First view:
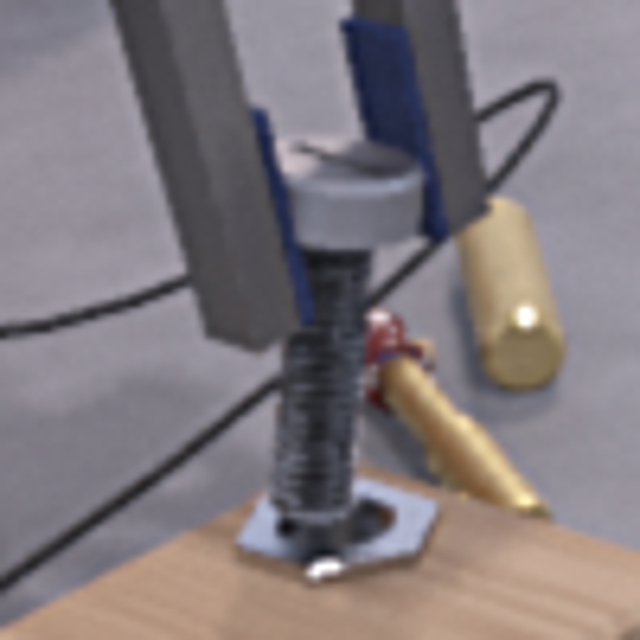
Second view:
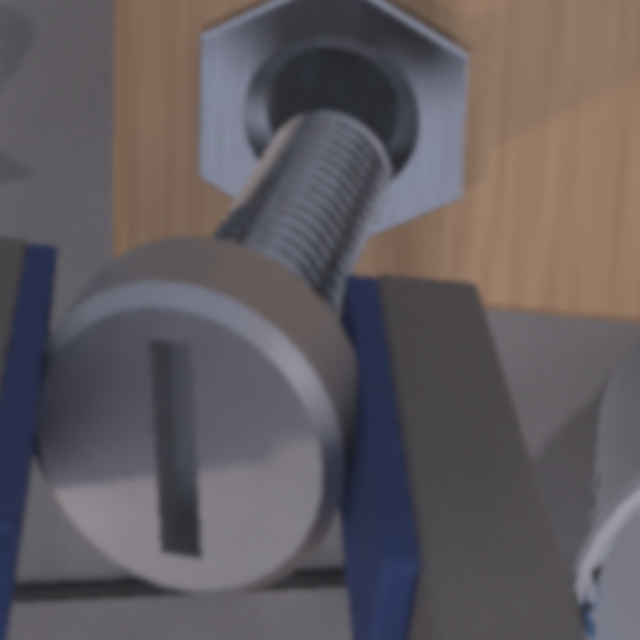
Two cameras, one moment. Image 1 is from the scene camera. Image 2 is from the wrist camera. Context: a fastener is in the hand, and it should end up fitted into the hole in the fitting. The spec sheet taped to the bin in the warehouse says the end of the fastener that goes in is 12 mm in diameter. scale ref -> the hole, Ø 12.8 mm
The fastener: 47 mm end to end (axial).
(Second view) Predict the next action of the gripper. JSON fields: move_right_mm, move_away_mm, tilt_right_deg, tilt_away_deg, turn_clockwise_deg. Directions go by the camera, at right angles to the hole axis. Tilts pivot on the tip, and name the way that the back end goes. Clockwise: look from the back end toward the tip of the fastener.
{"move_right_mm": -0.7, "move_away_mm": -4.4, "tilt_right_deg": 10, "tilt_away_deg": 3, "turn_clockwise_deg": 0}
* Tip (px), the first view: (311, 507)
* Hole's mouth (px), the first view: (336, 522)
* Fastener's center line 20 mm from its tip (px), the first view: (322, 364)
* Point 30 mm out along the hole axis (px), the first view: (318, 311)
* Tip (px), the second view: (331, 167)
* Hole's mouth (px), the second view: (330, 119)
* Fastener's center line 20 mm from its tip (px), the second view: (277, 265)
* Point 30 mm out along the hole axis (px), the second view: (305, 295)
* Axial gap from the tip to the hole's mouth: 1 mm
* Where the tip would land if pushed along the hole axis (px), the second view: (331, 162)
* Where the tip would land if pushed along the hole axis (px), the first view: (311, 515)
